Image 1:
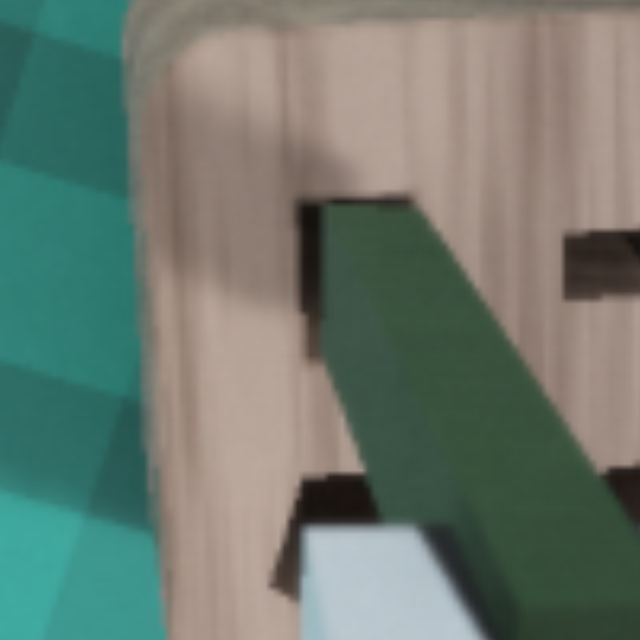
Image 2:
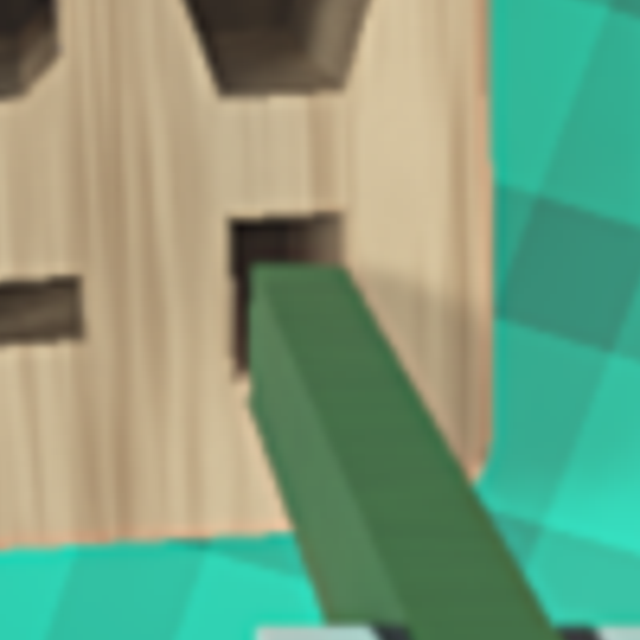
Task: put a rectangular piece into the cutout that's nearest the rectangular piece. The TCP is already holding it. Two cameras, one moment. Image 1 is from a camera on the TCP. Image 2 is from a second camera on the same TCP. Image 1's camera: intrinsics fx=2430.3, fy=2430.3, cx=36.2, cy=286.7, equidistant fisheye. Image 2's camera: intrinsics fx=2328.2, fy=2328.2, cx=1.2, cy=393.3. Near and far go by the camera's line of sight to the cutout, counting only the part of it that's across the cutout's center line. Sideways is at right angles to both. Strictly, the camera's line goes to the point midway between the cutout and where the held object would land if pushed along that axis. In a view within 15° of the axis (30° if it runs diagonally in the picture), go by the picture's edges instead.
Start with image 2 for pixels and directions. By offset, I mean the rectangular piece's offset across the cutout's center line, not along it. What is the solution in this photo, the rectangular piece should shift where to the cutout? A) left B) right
B
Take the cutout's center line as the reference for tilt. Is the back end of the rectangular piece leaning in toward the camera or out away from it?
away
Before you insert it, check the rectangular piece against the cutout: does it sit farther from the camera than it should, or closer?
Farther
